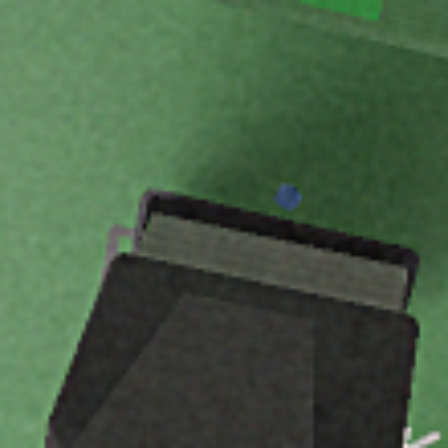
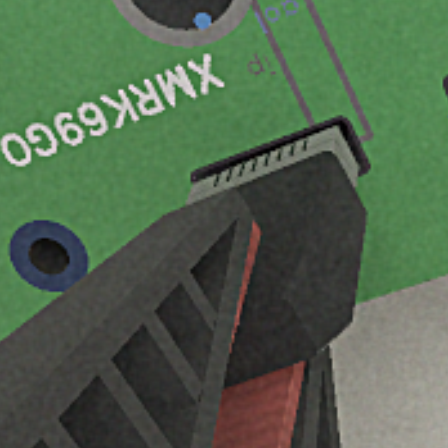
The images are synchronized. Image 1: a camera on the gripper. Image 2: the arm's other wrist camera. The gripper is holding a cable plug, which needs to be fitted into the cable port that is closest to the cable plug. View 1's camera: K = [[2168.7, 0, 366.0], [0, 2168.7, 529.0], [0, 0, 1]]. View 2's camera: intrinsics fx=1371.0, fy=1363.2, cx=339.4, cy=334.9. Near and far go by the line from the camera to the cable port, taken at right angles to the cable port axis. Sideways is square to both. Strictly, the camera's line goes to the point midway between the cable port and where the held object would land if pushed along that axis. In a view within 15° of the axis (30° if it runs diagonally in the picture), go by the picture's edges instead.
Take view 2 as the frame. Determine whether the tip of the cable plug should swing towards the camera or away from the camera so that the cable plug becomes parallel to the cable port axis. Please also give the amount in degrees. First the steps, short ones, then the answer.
If it were straight, the cable plug would be seen about 27° from end-on
It's seen about 29° from end-on
Its back end leans 29 - 27 = 2° away from the camera, so its tip points towards the camera
Answer: away, 2 degrees
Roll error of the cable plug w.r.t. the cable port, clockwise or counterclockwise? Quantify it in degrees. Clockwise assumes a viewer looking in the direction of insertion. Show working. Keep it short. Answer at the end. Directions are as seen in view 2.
Across its tip, its midline runs from (204, 204) to (348, 146)
Matched to the cable port, that would run from (203, 202) to (349, 147)
So it's rolled about 1° counterclockwise
Answer: counterclockwise, 1 degree
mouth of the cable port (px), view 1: (273, 262)
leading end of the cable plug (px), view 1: (273, 274)
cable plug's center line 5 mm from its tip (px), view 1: (266, 304)
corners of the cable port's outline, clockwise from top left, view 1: (149, 193), (413, 255), (393, 329), (135, 269)
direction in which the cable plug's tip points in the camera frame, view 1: [0.09, -0.57, 0.82]
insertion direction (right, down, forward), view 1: [0.09, -0.63, 0.77]
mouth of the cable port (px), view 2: (279, 172)
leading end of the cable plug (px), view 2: (275, 175)
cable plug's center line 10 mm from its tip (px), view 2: (265, 213)
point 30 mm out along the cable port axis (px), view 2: (235, 282)
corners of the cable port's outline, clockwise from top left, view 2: (192, 175), (344, 118), (367, 168), (218, 222)
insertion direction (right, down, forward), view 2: [0.13, -0.52, 0.85]
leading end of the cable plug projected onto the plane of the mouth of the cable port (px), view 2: (276, 171)
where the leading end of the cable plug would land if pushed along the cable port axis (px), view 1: (275, 265)
